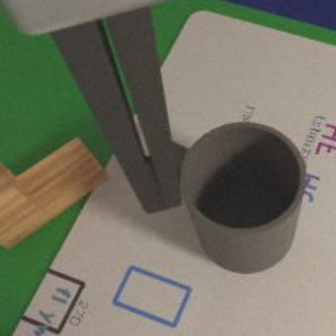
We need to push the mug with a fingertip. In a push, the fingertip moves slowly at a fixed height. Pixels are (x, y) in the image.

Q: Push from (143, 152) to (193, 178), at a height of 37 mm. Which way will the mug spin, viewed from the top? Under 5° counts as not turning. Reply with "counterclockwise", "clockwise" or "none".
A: none
